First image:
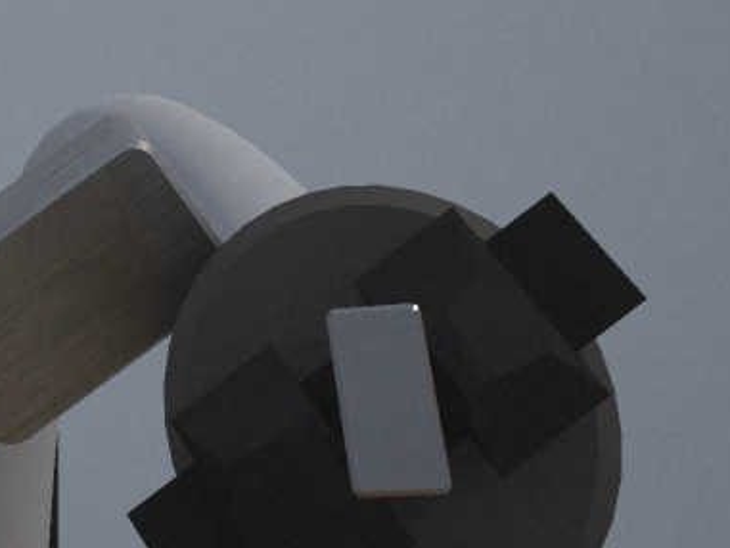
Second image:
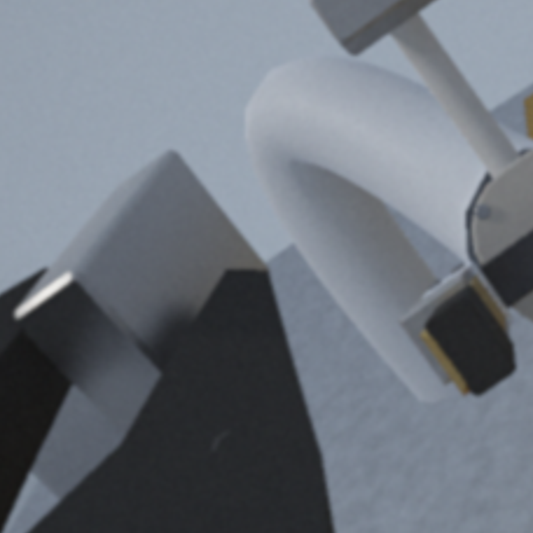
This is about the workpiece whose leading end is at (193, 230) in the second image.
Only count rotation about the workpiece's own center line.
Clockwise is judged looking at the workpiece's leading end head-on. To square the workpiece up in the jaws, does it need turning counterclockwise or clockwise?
Counterclockwise
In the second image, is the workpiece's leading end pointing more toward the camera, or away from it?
Away
